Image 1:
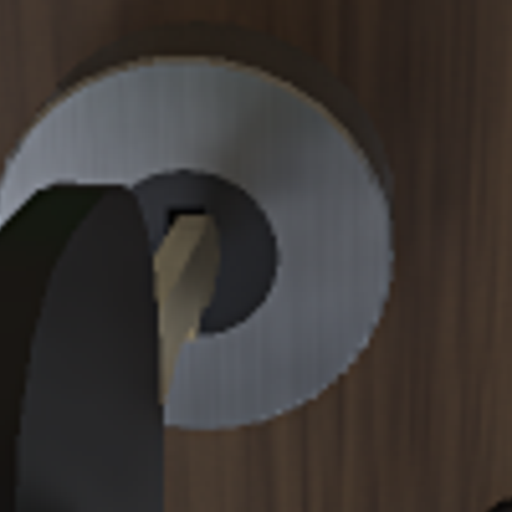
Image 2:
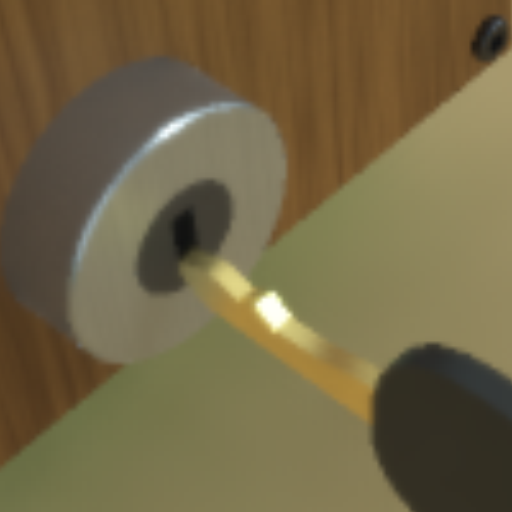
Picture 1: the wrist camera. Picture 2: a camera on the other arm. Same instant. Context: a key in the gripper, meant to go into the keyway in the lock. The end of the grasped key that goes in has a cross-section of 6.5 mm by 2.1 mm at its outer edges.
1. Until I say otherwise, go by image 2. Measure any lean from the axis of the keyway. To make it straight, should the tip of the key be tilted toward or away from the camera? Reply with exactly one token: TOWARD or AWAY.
AWAY

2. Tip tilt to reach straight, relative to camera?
6° away from the camera.

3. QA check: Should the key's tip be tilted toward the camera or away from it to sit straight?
The tip should be tilted 6° away from the camera.

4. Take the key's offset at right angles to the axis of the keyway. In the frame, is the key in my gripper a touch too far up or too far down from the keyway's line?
down

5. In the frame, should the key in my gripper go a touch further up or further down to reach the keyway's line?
up

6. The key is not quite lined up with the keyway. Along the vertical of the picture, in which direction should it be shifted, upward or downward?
Upward
